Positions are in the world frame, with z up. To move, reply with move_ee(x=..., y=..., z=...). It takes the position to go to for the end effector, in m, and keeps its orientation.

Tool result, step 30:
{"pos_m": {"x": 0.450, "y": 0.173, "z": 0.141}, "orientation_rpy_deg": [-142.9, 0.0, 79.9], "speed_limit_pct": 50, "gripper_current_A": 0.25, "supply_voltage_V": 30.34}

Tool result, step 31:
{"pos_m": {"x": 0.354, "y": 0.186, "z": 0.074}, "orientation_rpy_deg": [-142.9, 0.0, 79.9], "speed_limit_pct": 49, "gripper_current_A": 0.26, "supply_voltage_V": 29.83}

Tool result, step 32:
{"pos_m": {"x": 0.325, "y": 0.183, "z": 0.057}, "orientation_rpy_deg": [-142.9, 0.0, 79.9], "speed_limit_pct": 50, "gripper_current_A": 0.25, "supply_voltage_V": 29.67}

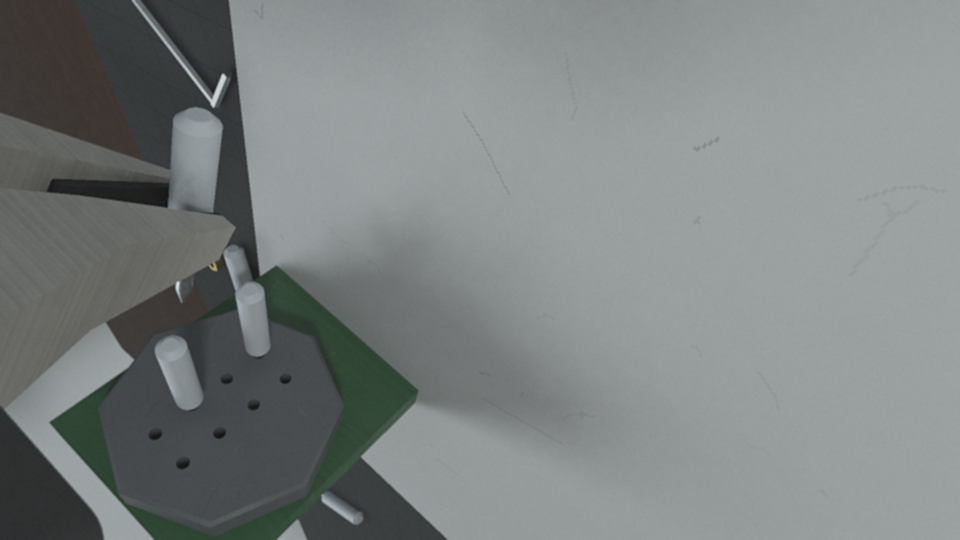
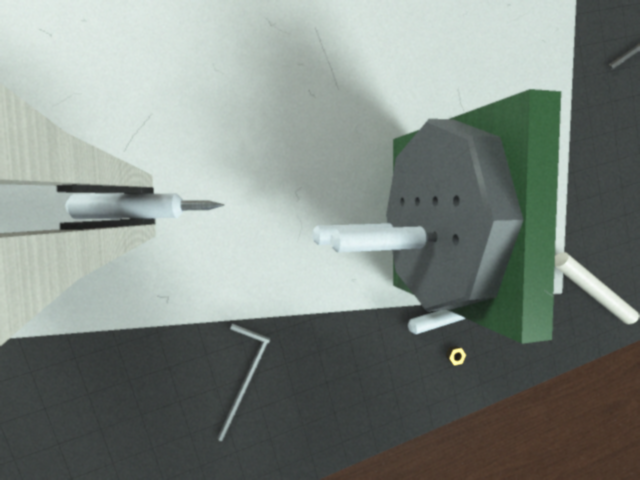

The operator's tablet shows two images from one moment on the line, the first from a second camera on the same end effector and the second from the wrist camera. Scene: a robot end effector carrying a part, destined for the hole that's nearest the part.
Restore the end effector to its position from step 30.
move_ee(x=0.450, y=0.173, z=0.141)
